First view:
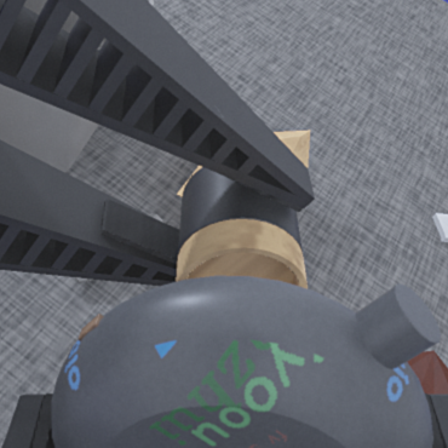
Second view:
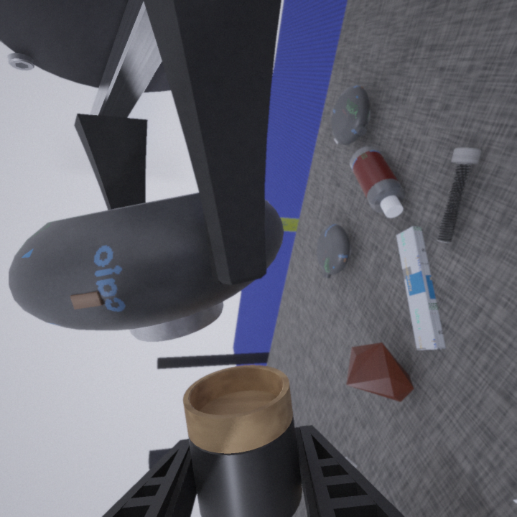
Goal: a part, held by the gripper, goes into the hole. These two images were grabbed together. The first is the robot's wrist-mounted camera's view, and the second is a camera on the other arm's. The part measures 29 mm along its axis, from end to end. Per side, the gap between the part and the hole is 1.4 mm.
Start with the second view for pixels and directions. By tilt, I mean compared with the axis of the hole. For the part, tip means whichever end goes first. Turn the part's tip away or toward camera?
toward
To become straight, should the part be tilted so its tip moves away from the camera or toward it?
It should be tilted so its tip moves toward the camera.
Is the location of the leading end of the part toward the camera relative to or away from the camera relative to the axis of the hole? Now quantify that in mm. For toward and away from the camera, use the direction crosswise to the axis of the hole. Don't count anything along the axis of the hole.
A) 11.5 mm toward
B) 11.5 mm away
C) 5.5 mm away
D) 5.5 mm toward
D
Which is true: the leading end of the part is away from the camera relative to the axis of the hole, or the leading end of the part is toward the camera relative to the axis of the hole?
Toward
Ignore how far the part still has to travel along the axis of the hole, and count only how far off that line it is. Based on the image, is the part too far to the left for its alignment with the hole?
Yes
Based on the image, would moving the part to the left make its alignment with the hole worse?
Yes
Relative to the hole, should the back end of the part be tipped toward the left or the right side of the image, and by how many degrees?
Toward the right side, 5.3 degrees
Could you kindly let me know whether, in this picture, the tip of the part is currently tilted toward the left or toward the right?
The tip is tilted toward the right.
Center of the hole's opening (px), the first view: x=241, y=294
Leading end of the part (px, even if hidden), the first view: x=244, y=345
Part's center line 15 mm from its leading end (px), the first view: x=238, y=416
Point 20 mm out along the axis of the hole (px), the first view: x=244, y=374
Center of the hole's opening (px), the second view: x=236, y=387
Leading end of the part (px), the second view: x=179, y=319
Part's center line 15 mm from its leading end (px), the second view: x=163, y=260
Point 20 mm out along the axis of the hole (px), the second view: x=226, y=316
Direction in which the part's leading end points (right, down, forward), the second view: [0.19, 0.95, 0.24]
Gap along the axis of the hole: 22.8 mm
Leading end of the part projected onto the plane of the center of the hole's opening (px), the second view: x=192, y=407
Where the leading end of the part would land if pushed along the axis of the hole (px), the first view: x=240, y=252
